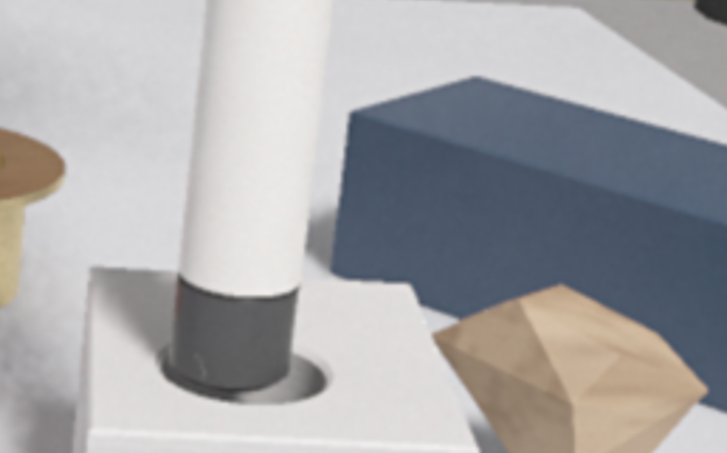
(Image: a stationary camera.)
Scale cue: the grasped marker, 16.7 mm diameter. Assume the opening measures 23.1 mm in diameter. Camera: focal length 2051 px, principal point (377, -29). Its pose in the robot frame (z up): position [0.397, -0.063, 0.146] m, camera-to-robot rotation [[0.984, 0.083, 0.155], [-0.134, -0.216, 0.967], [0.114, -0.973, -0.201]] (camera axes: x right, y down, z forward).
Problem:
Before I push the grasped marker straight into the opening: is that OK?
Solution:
Yes. It's lined up and straight, so slide it straight in.
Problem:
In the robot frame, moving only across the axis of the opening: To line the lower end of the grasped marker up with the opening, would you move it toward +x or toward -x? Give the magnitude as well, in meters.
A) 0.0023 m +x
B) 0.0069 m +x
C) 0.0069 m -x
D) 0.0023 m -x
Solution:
A
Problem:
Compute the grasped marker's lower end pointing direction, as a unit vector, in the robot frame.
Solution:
[0.00, 0.00, -1.00]
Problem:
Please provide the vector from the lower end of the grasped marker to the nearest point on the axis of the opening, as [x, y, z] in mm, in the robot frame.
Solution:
[2.3, 1.4, 0.0]
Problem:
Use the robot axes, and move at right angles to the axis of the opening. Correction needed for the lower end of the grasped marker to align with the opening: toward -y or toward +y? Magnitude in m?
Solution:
0.0014 m +y
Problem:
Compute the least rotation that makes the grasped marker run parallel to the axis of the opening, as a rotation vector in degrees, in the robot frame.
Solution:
[0, 0, 0]
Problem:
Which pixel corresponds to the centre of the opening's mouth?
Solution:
(244, 367)
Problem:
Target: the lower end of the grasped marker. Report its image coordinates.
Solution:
(228, 369)
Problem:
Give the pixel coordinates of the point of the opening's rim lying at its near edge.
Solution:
(241, 402)
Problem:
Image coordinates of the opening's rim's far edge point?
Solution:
(247, 336)
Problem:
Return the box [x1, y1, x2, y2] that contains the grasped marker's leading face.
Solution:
[175, 348, 281, 392]
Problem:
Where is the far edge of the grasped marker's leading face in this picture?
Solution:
(231, 349)
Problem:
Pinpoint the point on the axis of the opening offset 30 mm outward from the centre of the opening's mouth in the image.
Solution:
(267, 160)
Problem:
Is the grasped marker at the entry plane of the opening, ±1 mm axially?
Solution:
yes
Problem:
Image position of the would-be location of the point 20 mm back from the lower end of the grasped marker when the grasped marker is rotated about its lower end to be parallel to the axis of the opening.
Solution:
(243, 232)
